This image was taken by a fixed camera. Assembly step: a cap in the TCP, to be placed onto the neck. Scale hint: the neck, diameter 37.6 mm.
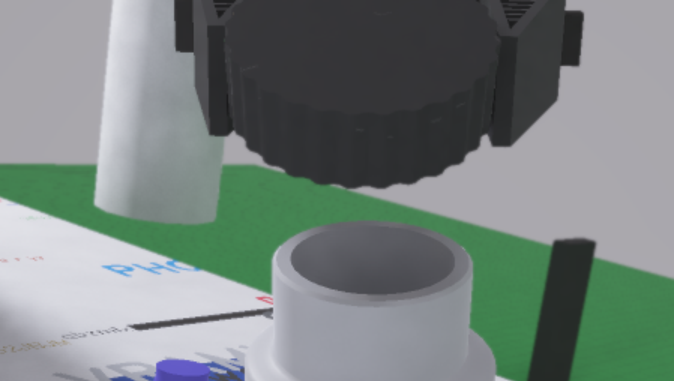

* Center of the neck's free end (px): (372, 258)
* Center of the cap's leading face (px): (360, 105)
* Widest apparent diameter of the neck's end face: 193 px
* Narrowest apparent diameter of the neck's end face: 80 px
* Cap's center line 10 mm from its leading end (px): (362, 54)
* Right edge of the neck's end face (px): (469, 260)
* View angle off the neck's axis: 65°
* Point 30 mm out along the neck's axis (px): (376, 101)
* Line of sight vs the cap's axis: 54°
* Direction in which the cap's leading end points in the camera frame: [-0.03, 0.68, 0.74]
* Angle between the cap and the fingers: 116°
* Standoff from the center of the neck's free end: 32.3 mm
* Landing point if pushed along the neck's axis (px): (357, 279)
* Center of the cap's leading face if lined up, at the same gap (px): (377, 89)
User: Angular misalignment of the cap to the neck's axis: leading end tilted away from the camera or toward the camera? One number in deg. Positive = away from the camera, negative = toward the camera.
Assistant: 18
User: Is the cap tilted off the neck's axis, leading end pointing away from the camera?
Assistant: Yes
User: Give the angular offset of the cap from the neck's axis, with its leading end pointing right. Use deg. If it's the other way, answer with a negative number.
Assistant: 0
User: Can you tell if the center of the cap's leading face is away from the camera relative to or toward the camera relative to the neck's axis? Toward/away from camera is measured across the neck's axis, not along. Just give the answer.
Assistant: Toward
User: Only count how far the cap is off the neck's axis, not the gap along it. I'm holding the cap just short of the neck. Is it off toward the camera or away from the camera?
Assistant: It's off toward the camera.
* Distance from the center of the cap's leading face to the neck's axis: 9.7 mm
